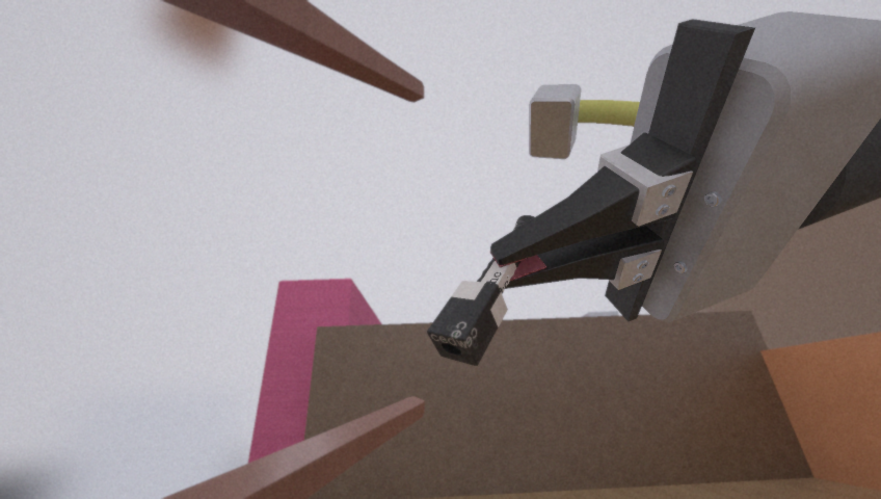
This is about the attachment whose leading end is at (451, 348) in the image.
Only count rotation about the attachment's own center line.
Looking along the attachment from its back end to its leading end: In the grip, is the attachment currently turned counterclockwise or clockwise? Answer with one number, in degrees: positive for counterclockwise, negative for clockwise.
-17
